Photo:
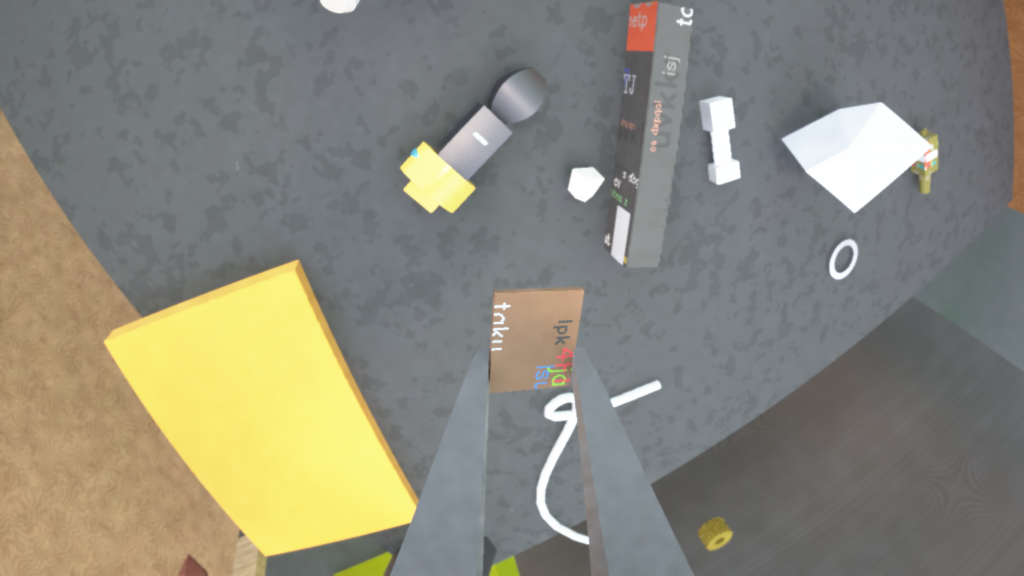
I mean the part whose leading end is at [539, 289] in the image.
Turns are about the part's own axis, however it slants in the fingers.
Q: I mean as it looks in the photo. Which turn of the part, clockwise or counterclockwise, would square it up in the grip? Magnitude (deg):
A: 13° clockwise
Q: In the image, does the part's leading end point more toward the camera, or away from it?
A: Toward
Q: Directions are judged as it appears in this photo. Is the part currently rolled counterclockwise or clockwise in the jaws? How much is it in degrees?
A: 13° counterclockwise
